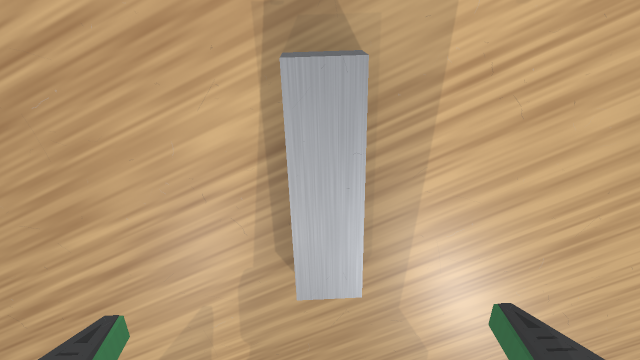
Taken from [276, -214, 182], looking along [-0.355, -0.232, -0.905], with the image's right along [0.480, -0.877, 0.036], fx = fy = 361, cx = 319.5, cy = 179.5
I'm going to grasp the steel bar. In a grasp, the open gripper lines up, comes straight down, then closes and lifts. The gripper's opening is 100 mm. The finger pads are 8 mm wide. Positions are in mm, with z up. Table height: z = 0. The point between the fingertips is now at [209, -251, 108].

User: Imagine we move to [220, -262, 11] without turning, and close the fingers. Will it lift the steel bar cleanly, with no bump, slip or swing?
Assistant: Yes.

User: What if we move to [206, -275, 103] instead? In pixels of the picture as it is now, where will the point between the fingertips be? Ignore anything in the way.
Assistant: [376, 338]

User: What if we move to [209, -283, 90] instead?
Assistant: [392, 310]

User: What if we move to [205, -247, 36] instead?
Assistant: [296, 200]
